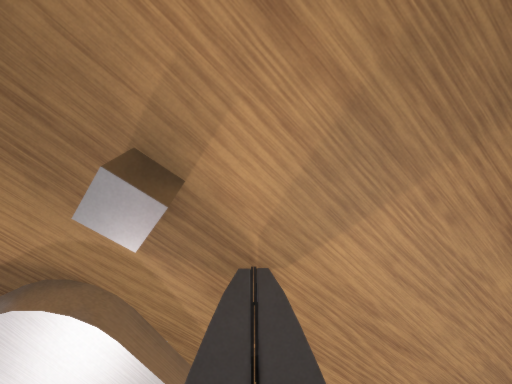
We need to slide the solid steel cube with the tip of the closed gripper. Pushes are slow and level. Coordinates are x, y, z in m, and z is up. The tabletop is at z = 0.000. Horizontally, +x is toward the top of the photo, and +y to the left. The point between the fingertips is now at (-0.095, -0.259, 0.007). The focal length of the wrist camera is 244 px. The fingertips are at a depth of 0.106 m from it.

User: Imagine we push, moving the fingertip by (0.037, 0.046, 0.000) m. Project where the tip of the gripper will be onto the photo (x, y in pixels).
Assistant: (128, 208)

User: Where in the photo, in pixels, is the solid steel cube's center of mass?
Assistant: (134, 197)

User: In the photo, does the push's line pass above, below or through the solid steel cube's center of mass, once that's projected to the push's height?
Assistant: Below it

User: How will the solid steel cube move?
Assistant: It slides, and turns clockwise by about 50° (seen from above).
